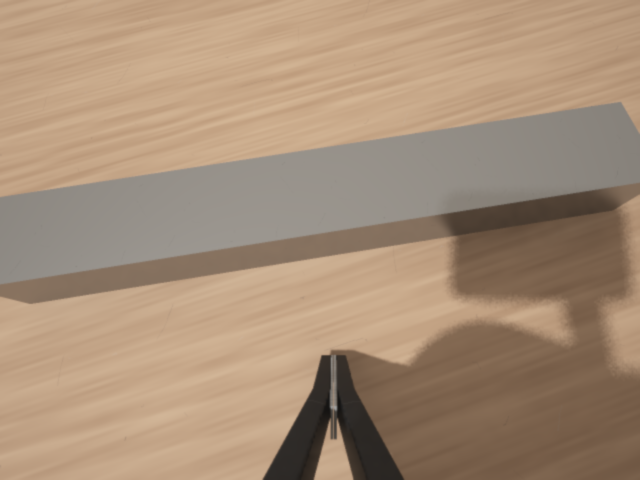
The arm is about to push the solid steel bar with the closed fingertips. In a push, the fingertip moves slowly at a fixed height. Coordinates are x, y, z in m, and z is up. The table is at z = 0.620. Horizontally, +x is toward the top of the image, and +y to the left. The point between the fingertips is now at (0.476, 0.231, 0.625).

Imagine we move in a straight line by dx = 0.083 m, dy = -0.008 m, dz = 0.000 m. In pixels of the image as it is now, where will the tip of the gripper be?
(348, 185)

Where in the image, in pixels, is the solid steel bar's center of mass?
(319, 205)

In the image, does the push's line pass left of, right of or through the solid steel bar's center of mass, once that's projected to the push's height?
Right of it

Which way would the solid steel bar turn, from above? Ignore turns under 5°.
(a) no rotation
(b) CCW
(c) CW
b

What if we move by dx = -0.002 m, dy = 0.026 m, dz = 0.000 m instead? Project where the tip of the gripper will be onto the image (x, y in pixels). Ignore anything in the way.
(268, 372)

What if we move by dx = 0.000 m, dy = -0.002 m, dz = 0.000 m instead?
(339, 367)
